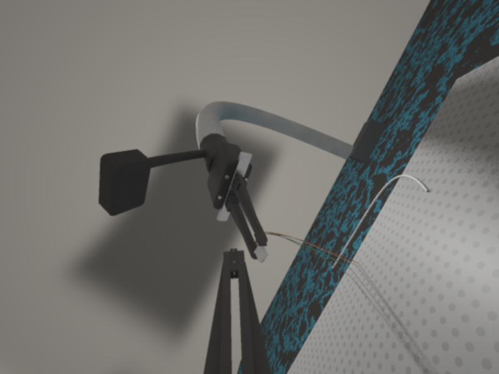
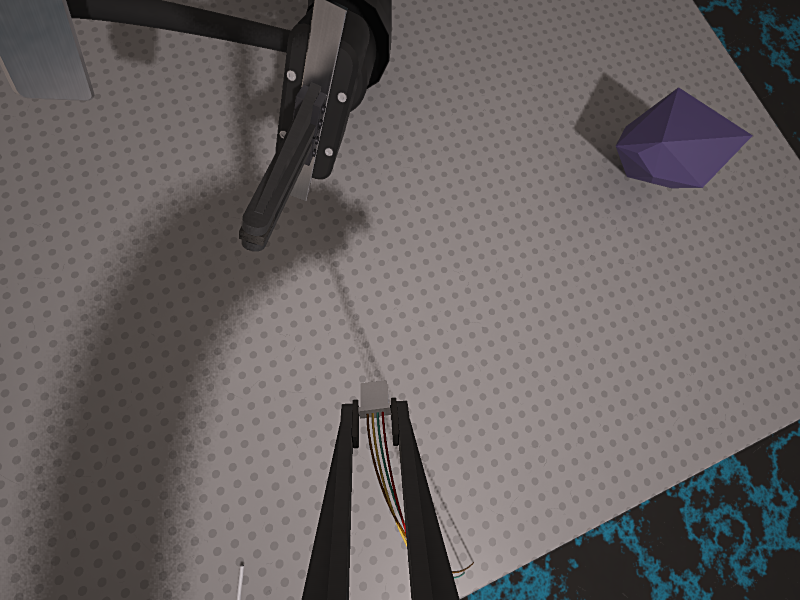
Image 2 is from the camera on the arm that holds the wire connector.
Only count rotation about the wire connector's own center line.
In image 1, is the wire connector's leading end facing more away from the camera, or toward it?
Toward

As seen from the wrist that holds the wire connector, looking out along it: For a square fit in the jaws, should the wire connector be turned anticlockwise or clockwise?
Clockwise

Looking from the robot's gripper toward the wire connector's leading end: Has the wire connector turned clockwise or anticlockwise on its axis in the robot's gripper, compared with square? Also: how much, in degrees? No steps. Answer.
Anticlockwise, 7°

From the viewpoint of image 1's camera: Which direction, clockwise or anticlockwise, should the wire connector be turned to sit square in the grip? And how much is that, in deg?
Anticlockwise, 7°
